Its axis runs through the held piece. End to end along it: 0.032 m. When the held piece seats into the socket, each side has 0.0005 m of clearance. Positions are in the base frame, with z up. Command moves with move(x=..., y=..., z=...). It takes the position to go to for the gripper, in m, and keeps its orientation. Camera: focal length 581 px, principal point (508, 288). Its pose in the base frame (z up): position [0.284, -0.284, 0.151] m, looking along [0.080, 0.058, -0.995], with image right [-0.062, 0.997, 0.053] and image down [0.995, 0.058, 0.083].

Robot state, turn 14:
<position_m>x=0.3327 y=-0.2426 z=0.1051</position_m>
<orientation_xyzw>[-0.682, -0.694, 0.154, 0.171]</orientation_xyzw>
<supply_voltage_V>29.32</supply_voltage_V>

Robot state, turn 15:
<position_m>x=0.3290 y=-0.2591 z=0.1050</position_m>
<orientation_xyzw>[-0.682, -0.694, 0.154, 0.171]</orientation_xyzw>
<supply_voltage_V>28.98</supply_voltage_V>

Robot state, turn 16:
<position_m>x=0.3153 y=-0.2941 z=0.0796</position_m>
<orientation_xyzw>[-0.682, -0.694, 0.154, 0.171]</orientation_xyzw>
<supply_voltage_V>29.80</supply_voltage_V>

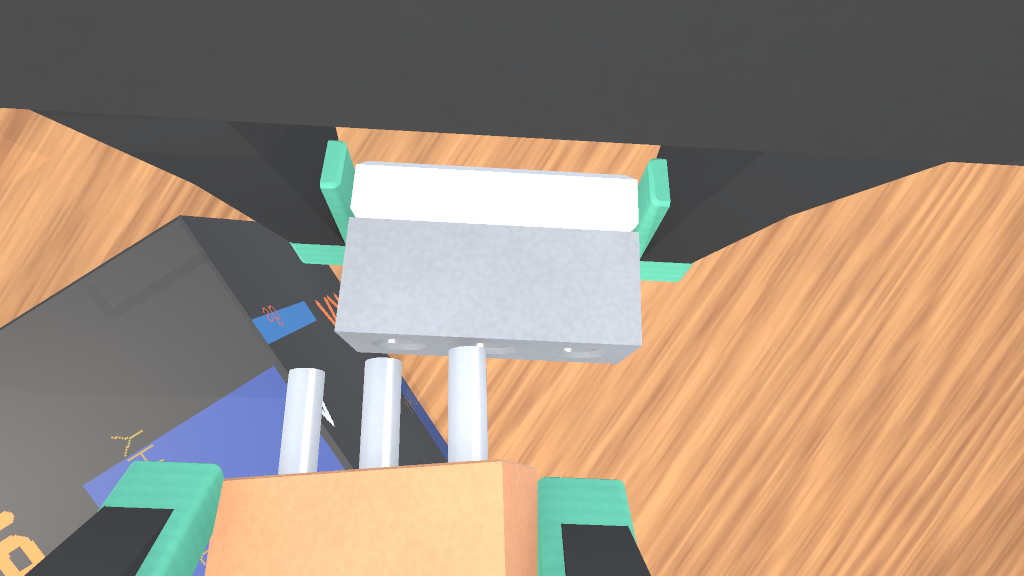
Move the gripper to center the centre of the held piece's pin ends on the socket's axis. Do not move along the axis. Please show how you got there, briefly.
Now at x=0.3153 y=-0.2941 z=0.0796
Move by x=-0.0004 y=0.0139 z=0.0010
x: 0.3153 - 0.0004 = 0.3149
y: -0.2941 + 0.0139 = -0.2802
z: 0.0796 + 0.0010 = 0.0806
Final answer: move(x=0.3149, y=-0.2802, z=0.0806)

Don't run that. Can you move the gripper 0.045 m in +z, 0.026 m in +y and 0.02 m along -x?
move(x=0.2953, y=-0.2681, z=0.1246)

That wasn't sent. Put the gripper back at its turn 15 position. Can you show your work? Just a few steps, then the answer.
Now at x=0.3153 y=-0.2941 z=0.0796
Move by x=0.0137 y=0.0350 z=0.0254
x: 0.3153 + 0.0137 = 0.3290
y: -0.2941 + 0.0350 = -0.2591
z: 0.0796 + 0.0254 = 0.1050
Final answer: move(x=0.3290, y=-0.2591, z=0.1050)
